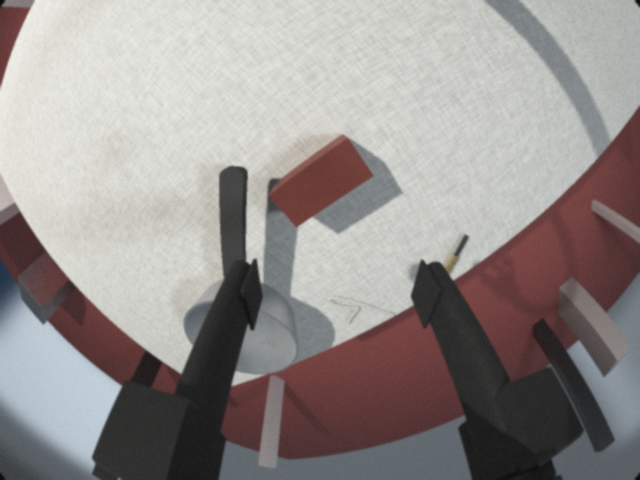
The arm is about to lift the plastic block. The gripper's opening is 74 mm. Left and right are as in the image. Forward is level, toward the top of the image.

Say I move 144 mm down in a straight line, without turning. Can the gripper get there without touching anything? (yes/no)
no
